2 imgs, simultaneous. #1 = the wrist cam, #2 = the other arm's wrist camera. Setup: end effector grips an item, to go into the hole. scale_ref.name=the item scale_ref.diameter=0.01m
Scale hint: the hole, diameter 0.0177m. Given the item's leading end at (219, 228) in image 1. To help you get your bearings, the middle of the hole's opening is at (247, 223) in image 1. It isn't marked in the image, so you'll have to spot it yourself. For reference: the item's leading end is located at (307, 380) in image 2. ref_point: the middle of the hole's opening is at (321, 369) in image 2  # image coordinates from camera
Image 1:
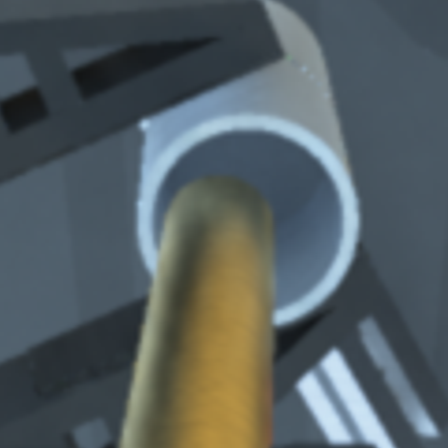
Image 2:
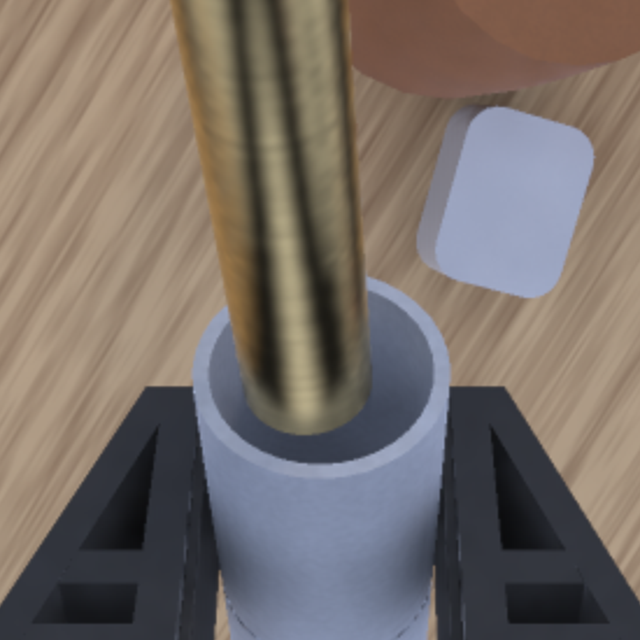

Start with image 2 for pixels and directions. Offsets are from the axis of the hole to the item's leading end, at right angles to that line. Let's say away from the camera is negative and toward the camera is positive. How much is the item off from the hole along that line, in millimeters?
+2.4 mm
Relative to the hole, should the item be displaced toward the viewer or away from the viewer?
Away from the viewer
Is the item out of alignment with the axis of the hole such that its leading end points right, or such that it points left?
Right
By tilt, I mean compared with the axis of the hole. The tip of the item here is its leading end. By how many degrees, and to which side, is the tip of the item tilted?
3° to the right
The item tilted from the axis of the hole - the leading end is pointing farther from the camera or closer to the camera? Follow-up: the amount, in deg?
Farther, 1°
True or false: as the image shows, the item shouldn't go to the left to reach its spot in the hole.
True
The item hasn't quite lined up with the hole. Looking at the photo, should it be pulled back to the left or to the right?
It should be pulled back to the right.
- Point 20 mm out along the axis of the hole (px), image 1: (251, 284)
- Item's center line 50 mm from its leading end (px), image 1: (203, 383)
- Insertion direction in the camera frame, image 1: [-0.02, -0.36, 0.93]
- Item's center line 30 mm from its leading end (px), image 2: (271, 91)
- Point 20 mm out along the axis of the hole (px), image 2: (316, 193)
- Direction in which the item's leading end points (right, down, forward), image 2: [0.05, 0.54, 0.84]
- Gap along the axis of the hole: 1.8 mm
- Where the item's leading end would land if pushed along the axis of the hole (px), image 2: (308, 394)
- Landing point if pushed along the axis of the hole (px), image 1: (219, 223)
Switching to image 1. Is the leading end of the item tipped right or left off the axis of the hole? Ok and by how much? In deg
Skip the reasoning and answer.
Right, 2°
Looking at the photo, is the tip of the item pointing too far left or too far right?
It's pointing too far right.
